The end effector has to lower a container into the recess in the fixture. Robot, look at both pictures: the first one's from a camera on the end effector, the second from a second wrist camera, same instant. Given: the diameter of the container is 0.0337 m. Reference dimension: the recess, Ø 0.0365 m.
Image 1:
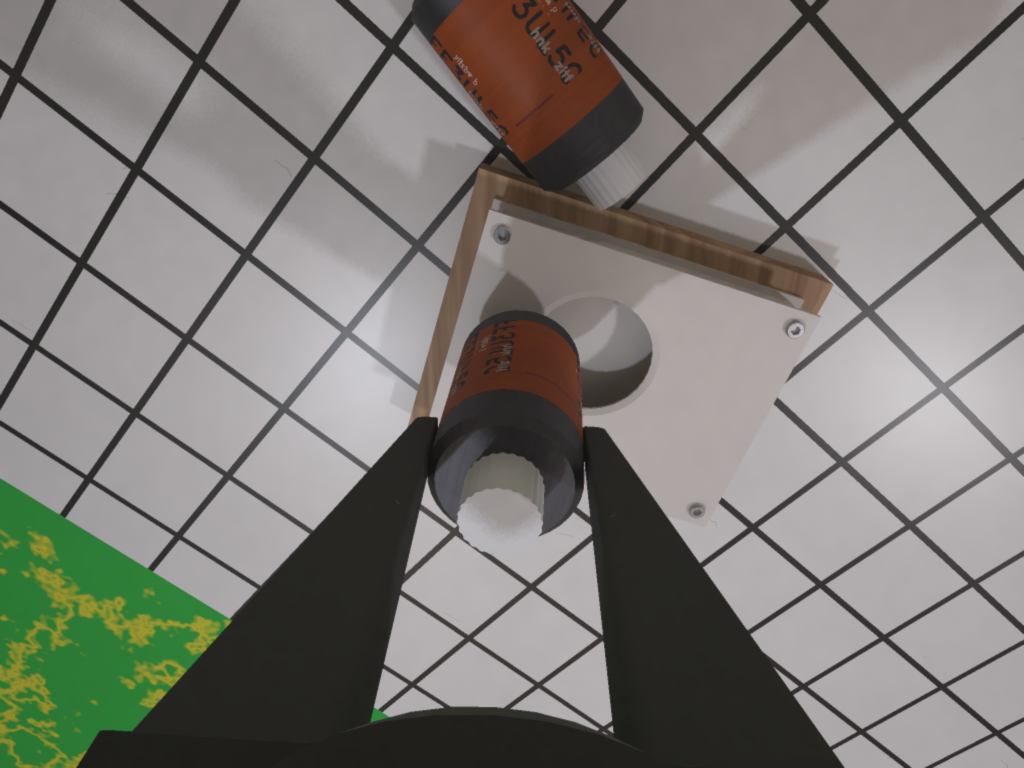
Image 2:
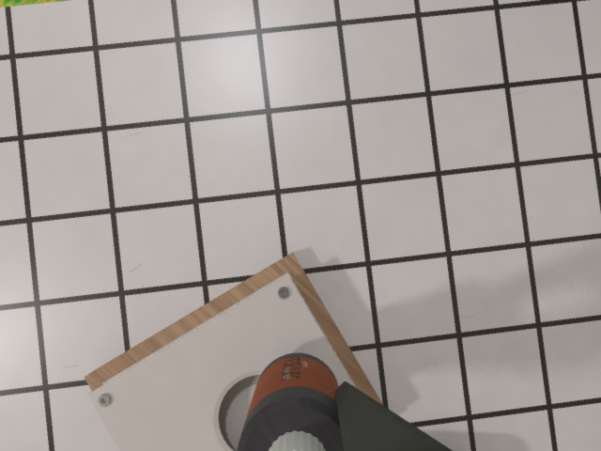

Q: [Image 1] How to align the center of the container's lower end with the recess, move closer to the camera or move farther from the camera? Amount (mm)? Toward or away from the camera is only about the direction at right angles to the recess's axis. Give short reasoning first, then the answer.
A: Image 1: leading end at (520, 362), recess at (590, 356)
Image 2: leading end at (297, 394), recess at (260, 418)
Let g be the gap along the axis, d the offset away from image 1's camera, and s the offset to the right in image 1
s ≈ -20.5 mm
In image 1 it looks -0.3 mm out along the axis: 0.41 g + 0.91 d + 0.11 s = -0.3
In image 2 it looks -10.8 mm out along the axis: 0.38 g - 0.5 d + 0.78 s = -10.8
Solving: g = 10.3 mm, d = -2.5 mm
Answer: farther, 2.5 mm
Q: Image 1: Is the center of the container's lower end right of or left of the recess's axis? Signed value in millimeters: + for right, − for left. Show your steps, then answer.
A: Leading end at (520, 362), recess at (590, 356)
Gap along the axis ≈ 10.6 mm
Pushed straight in, it lands at (522, 348)
Its miss has a component of 68.9 px left
Scale that way ≈ 3.36 px/mm
Offset = 68.9 / 3.36 = 20.5 mm
Answer: -20.5
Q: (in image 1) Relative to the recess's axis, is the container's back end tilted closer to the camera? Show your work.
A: Leading end at (520, 362)
50 mm back along its center line: (507, 463)
If it were straight, that would be at (508, 456)
The difference has a component of 7.3 px farther from the camera
At about 3.85 px/mm, that's 7.3 / 3.85 = 1.9 mm
Its back end leans asin(1.9 / 50) = 2° that way, so its leading end points closer to the camera
Answer: no
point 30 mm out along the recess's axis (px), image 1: (595, 402)
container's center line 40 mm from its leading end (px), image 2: (297, 434)
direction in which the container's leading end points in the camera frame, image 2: [-0.01, 0.06, 1.00]
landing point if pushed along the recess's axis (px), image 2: (296, 385)
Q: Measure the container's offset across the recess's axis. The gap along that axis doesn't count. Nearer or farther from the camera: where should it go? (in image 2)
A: farther
